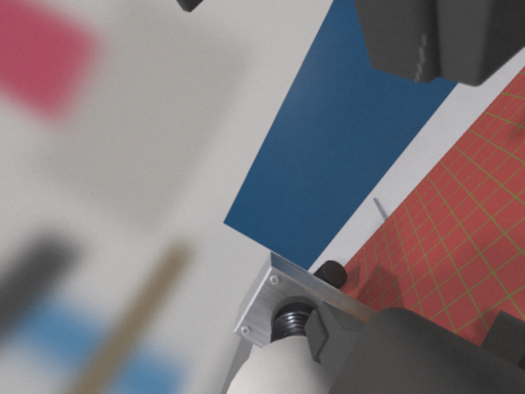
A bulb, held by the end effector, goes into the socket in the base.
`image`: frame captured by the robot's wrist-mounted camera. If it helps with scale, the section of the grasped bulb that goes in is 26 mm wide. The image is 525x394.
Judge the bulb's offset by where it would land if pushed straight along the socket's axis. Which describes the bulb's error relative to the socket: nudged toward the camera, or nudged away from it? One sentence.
It's nudged toward the camera.
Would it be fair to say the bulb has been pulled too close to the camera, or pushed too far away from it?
pulled
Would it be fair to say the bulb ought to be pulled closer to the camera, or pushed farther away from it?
pushed
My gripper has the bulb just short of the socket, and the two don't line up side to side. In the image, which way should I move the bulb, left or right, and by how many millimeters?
Right, 1.4 mm
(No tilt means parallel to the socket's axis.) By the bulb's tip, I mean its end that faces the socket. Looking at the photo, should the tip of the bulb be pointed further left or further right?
It should be pointed further left.
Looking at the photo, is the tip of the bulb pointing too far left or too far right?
It's pointing too far right.
